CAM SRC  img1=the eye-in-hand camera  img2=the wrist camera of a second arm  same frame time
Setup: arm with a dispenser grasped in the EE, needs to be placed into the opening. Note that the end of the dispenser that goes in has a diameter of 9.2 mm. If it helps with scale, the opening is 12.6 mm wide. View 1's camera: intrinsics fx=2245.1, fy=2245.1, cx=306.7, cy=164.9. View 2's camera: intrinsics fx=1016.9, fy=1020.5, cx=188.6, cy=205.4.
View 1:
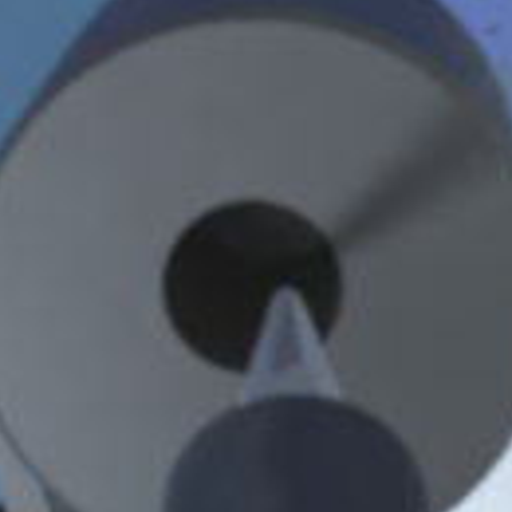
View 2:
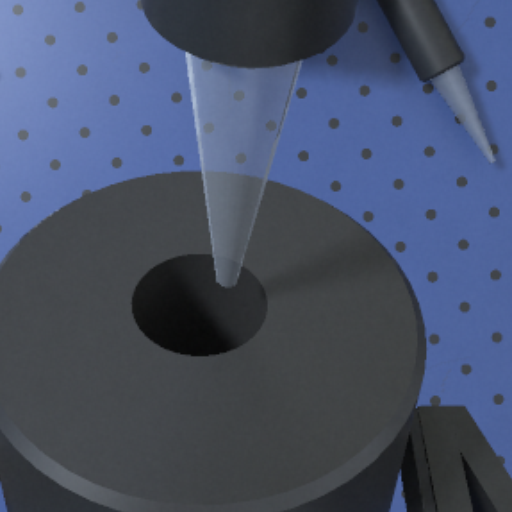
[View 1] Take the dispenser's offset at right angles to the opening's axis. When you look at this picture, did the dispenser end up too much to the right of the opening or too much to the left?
right

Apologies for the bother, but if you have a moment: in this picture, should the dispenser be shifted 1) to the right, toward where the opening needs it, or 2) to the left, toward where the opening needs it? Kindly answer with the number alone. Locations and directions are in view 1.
2

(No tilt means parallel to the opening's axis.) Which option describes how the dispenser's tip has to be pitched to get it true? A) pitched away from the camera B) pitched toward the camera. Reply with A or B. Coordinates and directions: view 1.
A

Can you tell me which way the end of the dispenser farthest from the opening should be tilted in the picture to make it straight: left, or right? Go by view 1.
Left

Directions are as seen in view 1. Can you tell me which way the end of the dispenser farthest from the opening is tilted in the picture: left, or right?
Right

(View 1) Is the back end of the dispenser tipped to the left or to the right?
right
